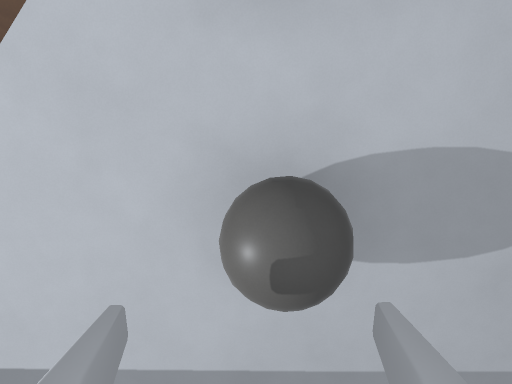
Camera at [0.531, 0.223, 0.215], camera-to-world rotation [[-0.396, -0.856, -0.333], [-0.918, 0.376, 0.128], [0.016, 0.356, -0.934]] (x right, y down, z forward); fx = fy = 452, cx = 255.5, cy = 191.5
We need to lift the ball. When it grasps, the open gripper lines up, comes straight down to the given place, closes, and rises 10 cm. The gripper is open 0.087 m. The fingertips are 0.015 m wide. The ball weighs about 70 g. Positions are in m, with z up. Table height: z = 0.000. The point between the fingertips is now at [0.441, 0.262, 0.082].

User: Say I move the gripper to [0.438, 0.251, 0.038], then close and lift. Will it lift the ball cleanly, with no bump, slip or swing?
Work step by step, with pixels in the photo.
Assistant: Open fingertips: [177, 253] and [373, 251]
Their height above the table: 0.038 m
Way in: clear.
The fingers overlap it by 0.023 m from their tips.
Width at the pads: 0.058 m
Once gripped, the pads press on it about 10° from head-on.
Weight: about 70 g
Center of mass: [286, 242], 0.001 m horizontally from the middle of where it's gripped
The pads can hold that.
Answer: Yes.
